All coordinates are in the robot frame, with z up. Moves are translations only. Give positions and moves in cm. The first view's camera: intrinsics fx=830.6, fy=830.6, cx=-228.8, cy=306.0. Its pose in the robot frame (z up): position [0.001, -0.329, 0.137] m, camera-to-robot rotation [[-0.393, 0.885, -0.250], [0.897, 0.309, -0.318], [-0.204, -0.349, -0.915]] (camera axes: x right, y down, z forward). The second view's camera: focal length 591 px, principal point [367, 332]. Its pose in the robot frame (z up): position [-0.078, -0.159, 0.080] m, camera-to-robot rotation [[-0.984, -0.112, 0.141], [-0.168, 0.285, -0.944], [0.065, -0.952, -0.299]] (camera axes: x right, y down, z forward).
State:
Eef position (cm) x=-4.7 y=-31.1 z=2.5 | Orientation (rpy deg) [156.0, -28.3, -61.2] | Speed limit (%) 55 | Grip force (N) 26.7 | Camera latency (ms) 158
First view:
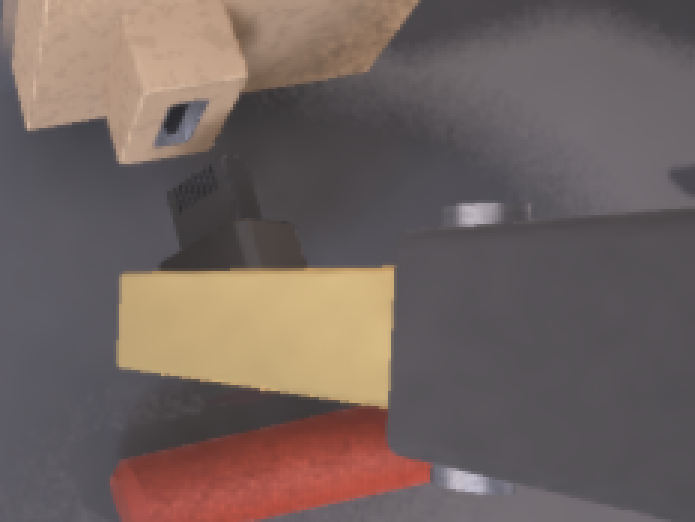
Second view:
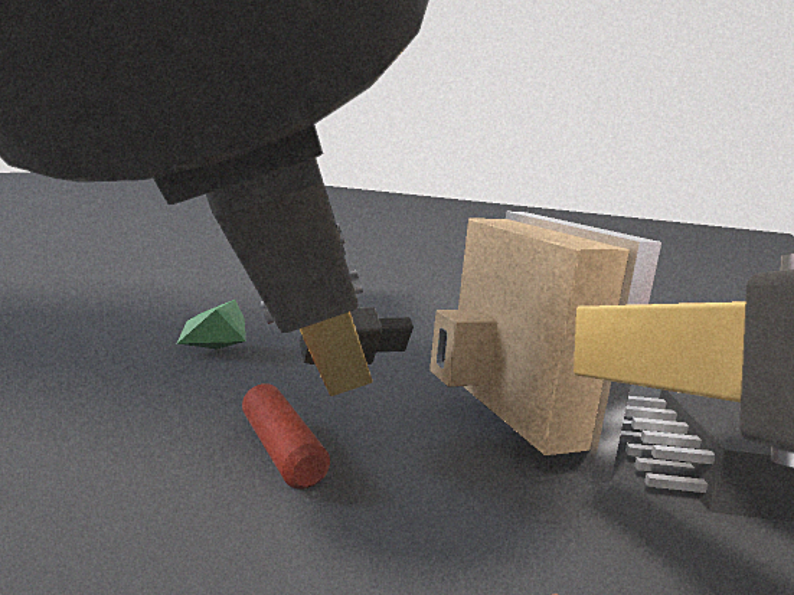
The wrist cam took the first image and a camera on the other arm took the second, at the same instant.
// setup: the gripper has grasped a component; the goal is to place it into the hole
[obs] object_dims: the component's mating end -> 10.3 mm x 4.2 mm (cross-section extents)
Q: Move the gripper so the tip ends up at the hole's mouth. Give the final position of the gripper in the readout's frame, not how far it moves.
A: x=-5.7 y=-31.6 z=2.1

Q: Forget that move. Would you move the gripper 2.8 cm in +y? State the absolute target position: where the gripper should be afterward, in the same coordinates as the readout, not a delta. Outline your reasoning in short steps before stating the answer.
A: Now at x=-4.7 y=-31.1 z=2.5
Move by x=0.0 y=2.8 z=0.0
x: -4.7 + 0.0 = -4.7
y: -31.1 + 2.8 = -28.3
z: 2.5 + 0.0 = 2.5
Answer: x=-4.7 y=-28.3 z=2.5
